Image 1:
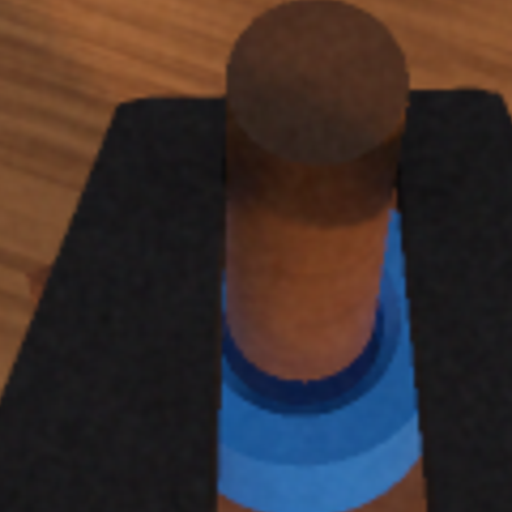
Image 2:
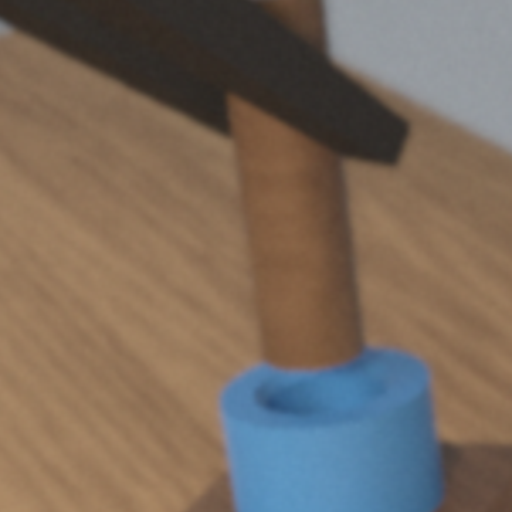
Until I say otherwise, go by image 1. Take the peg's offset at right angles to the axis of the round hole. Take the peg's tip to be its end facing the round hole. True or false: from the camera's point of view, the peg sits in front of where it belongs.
True
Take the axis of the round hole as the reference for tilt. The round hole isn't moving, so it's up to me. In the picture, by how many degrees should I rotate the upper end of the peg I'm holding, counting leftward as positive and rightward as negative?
2°
